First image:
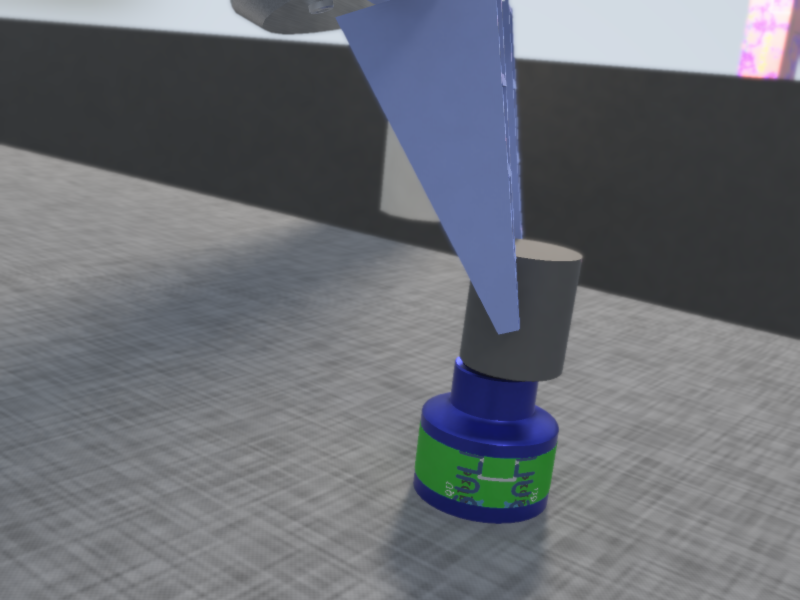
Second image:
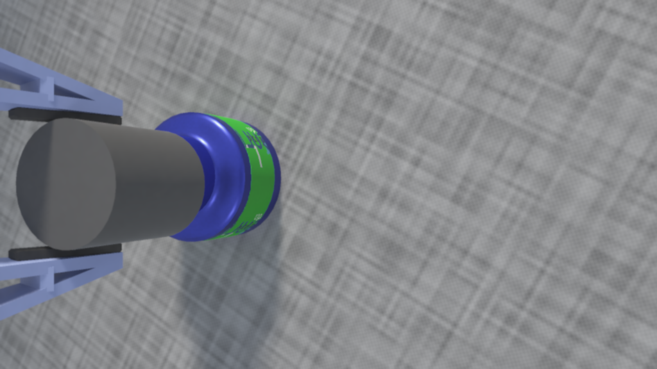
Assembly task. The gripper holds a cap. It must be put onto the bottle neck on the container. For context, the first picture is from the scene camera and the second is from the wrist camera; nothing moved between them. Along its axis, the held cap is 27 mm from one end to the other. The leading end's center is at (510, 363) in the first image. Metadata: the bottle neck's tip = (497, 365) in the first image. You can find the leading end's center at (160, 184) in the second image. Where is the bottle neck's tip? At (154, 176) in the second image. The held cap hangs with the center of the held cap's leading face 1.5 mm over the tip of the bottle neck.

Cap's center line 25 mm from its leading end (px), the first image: (527, 258)
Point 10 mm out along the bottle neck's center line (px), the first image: (503, 324)
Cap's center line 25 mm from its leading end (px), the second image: (73, 184)
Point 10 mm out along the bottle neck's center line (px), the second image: (123, 175)
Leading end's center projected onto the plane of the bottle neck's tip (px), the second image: (164, 184)
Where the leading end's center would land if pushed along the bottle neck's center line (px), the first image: (509, 370)

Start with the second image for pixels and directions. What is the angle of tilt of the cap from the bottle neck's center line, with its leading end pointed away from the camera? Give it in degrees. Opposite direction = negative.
1

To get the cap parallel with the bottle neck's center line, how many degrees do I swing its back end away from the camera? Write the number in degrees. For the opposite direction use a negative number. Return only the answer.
1

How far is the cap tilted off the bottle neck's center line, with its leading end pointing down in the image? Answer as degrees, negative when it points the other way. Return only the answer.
0

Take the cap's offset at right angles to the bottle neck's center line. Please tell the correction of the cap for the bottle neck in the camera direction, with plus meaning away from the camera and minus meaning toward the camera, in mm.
+3.0 mm

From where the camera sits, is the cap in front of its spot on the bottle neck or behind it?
in front
